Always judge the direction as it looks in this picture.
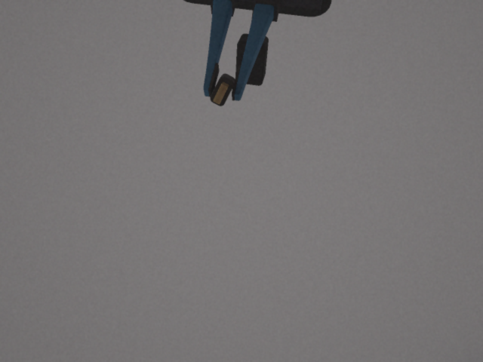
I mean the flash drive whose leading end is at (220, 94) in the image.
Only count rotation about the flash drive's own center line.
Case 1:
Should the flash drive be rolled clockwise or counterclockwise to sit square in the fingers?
Counterclockwise
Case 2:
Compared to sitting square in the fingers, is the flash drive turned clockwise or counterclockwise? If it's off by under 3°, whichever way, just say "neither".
Clockwise
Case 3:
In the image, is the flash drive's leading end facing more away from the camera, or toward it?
Toward
